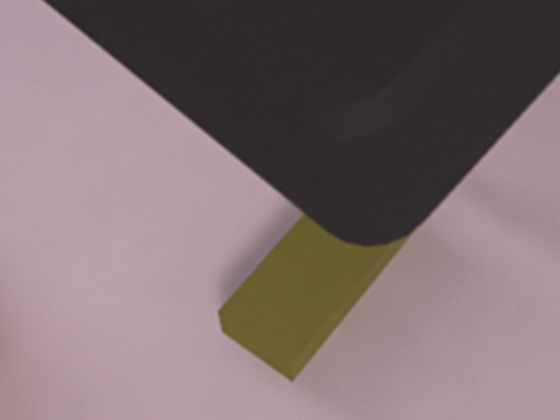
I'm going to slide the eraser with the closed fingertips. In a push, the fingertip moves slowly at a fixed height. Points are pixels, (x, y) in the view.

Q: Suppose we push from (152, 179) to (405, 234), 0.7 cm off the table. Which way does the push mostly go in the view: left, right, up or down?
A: right

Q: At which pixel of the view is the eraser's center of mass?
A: (323, 266)

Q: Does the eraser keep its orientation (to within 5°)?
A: No.
